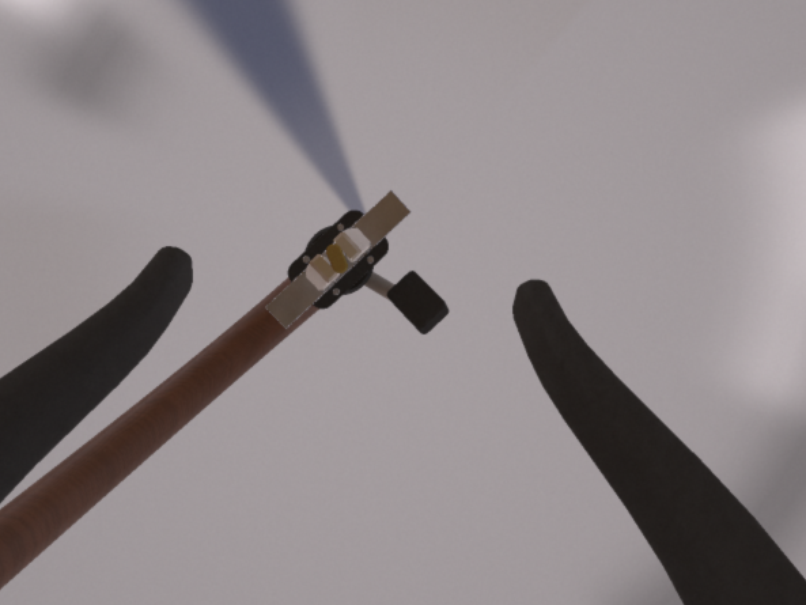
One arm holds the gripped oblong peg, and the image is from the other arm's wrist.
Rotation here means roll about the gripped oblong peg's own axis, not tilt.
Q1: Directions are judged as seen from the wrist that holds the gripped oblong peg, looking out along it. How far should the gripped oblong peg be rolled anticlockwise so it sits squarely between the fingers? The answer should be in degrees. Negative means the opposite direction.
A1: -19
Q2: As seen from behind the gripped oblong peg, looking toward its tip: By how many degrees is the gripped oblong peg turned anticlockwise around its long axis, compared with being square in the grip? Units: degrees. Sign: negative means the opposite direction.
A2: 19
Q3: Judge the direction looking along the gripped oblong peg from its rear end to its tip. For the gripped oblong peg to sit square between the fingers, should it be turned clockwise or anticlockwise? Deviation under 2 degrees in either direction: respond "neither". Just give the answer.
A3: Clockwise
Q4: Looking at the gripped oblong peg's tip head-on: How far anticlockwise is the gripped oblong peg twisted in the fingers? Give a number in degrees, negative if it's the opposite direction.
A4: -19
